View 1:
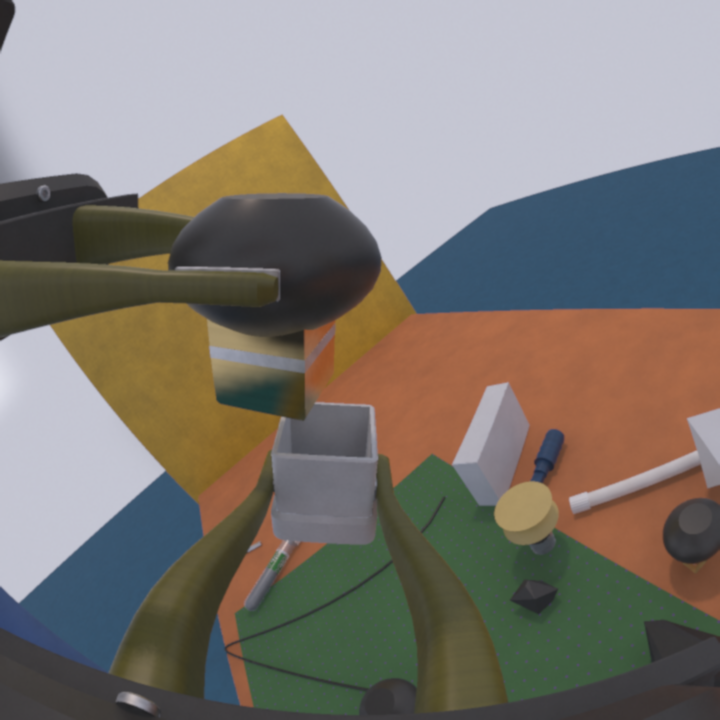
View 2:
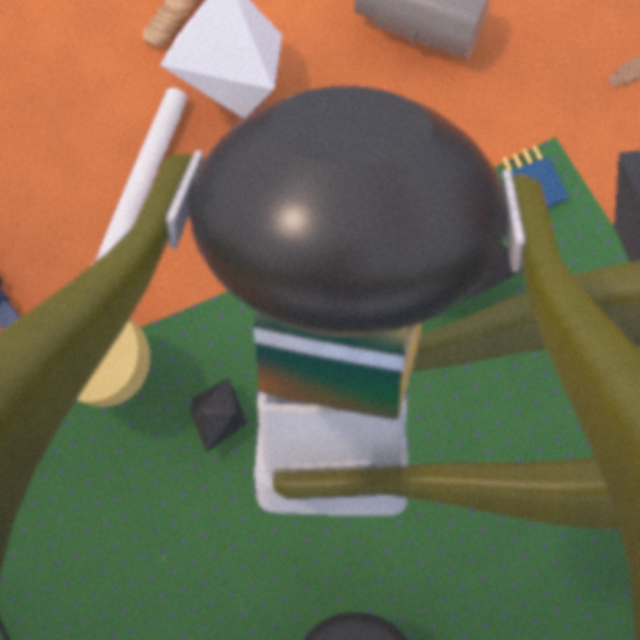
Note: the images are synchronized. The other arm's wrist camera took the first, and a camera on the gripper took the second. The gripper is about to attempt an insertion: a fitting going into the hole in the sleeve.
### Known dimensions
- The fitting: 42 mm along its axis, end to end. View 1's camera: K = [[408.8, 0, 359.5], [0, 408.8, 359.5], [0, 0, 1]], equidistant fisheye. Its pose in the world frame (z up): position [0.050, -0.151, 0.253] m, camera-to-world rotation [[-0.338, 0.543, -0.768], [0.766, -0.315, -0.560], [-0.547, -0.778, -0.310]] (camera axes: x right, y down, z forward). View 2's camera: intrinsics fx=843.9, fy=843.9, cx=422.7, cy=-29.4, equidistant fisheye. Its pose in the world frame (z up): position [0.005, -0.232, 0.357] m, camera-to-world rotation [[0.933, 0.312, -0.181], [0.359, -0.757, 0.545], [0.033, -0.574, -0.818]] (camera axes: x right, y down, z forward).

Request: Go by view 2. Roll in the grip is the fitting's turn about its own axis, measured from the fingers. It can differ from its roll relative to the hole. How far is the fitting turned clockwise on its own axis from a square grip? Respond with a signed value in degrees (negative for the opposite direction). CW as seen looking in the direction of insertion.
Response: 10
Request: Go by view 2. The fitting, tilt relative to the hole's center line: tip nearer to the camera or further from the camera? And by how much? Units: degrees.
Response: 0°
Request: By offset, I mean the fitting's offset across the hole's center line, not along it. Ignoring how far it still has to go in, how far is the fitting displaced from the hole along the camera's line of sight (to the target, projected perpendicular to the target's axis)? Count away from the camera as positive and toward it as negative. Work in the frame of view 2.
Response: -11.0 mm
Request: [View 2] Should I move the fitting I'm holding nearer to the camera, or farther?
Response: I should move it farther.
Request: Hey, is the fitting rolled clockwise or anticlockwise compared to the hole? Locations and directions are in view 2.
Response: clockwise
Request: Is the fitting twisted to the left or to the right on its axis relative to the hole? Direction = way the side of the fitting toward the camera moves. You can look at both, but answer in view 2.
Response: left
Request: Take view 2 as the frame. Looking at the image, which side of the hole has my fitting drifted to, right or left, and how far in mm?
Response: Right, 1.7 mm
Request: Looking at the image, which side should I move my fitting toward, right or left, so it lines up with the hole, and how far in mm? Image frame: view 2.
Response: Left, 1.7 mm
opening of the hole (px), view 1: (327, 427)
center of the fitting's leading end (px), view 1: (278, 390)
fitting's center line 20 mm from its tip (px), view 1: (275, 303)
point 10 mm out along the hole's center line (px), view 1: (327, 391)
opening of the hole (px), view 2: (333, 361)
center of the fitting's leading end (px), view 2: (344, 363)
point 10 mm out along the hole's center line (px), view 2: (333, 317)
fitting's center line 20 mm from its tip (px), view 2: (346, 260)
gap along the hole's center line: 10.6 mm
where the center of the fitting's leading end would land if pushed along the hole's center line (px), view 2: (343, 409)
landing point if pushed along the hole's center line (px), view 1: (279, 429)
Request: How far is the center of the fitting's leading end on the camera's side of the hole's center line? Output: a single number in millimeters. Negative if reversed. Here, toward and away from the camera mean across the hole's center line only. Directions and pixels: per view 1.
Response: 0.4
